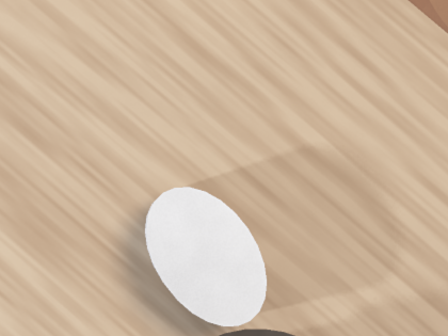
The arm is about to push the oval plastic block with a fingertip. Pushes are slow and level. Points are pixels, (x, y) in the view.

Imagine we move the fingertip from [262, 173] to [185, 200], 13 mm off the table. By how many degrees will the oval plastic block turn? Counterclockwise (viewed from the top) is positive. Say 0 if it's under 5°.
35
